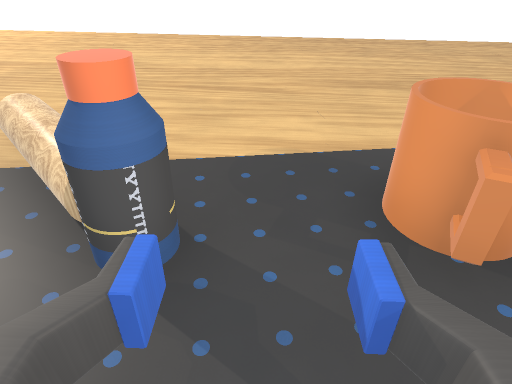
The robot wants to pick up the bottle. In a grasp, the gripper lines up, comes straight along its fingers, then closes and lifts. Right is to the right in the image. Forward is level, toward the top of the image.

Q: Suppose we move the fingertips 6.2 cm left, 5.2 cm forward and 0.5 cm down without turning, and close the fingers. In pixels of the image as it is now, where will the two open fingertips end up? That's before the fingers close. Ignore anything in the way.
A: (59, 189) and (194, 192)

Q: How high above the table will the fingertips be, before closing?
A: 3.8 cm

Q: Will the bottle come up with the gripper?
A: Yes

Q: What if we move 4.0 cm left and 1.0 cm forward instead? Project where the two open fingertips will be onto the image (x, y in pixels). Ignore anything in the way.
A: (60, 240) and (237, 244)
